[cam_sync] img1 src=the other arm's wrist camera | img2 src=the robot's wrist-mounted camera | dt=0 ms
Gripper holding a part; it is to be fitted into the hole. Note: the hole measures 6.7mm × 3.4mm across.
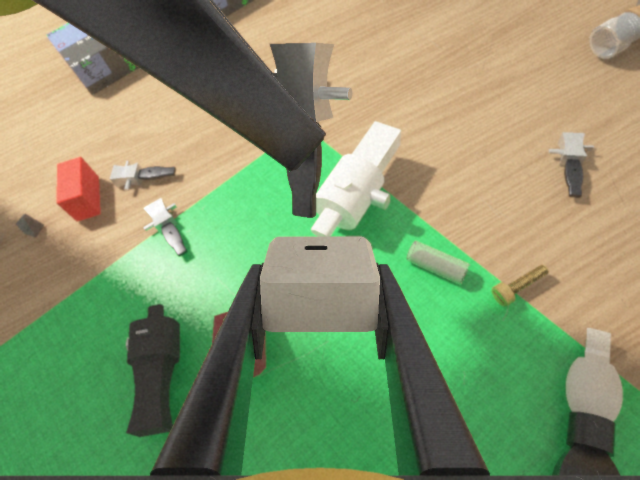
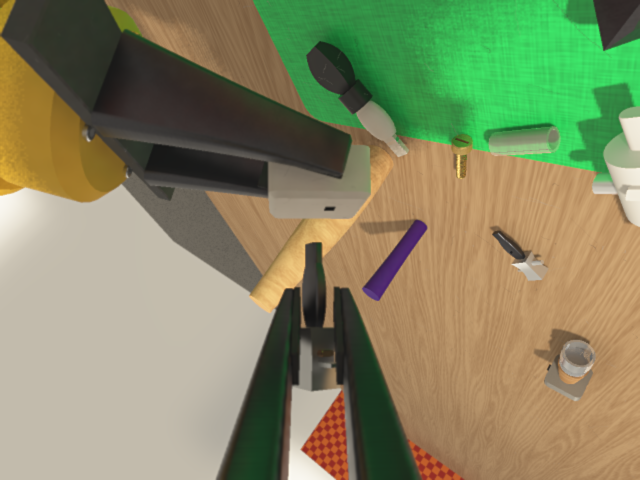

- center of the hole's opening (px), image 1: [316, 247]
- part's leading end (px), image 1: [304, 215]
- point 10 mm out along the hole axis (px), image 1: [315, 214]
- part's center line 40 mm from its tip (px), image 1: [302, 54]
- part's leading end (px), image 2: [313, 243]
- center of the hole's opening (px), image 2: [329, 208]
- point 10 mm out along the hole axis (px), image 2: [330, 239]
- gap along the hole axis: 1.2 cm
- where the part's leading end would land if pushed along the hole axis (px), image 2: [313, 206]
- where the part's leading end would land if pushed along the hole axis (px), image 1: [304, 255]

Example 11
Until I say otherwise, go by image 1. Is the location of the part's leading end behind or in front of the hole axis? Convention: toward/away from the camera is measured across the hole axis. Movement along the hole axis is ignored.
in front

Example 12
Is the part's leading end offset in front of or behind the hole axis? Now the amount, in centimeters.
in front, 0.5 cm

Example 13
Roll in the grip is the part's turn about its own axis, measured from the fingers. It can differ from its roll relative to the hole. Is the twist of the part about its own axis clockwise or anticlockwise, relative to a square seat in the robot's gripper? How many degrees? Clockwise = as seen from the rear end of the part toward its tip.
clockwise, 31.4°

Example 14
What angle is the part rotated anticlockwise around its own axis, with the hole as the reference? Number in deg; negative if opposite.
-26.4
